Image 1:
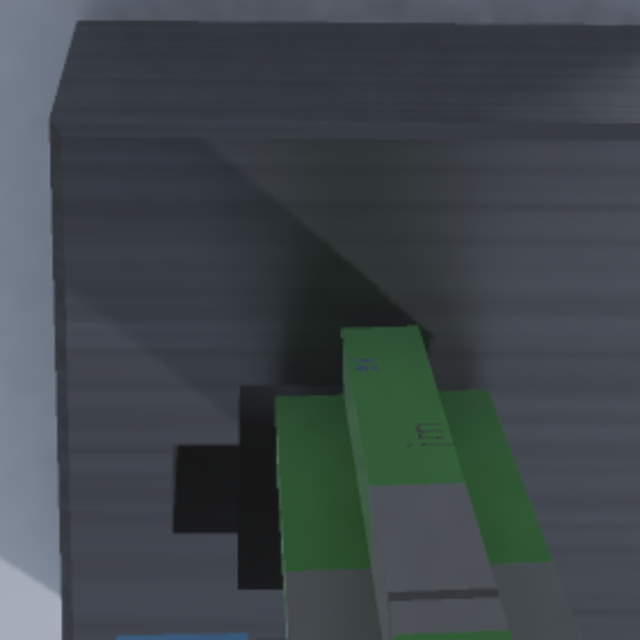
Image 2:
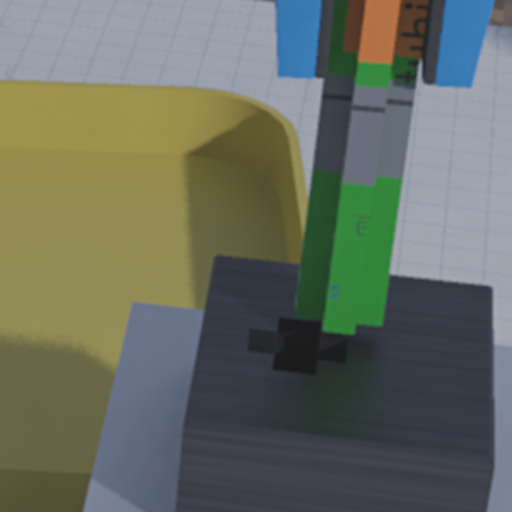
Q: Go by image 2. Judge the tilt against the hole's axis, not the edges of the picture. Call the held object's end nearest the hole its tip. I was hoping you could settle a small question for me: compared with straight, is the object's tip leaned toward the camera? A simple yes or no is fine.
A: Yes
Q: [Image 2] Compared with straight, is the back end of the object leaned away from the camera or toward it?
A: Away from the camera
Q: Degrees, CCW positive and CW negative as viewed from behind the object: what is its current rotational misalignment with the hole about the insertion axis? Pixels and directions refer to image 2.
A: 2°
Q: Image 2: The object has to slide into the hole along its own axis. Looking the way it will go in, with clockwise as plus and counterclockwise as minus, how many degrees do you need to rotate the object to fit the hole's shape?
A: +2°
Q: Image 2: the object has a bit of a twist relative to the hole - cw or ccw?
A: ccw
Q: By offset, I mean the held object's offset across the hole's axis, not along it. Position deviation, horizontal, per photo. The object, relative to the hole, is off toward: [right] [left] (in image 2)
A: Right
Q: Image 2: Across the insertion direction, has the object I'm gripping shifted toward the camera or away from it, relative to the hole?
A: It has shifted away from the camera.
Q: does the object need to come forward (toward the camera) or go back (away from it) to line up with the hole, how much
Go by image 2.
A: forward, 6 mm
